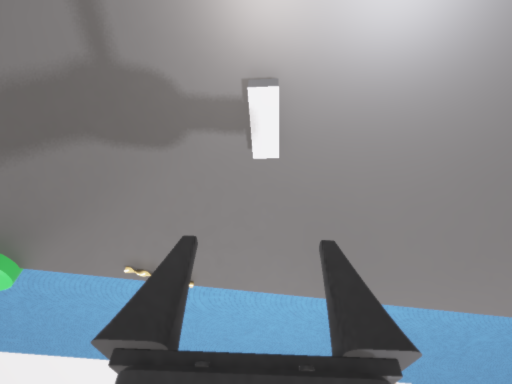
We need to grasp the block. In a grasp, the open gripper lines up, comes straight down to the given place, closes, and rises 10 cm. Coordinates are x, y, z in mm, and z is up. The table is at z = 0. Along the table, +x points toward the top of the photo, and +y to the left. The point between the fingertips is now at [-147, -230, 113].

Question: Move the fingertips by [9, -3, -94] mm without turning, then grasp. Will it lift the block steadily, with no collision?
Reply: No

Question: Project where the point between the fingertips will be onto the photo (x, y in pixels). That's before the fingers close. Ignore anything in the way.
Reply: [265, 126]

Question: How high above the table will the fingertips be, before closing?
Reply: 19 mm

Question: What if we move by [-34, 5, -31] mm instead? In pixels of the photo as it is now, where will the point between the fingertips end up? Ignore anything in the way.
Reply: [250, 234]
